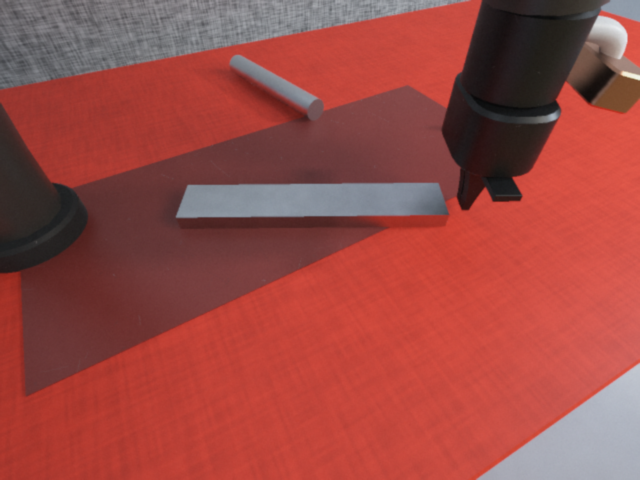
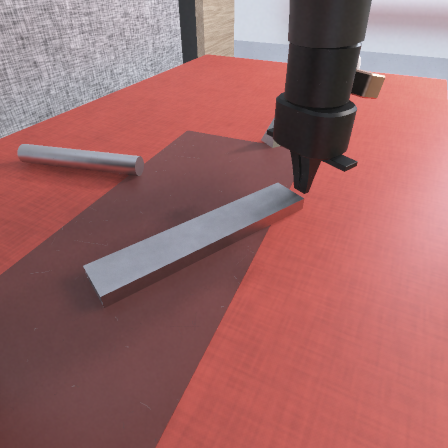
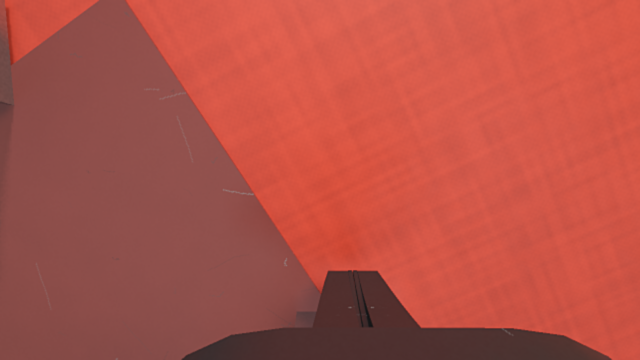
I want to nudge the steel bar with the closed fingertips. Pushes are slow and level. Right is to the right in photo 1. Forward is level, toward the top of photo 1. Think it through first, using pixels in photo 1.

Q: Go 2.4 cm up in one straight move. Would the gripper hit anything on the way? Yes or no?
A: Path of the gripper's tip: (462, 204) to (470, 182)
Height above the table: 0.6 cm to 3.1 cm
Nothing is in the way.
Answer: No
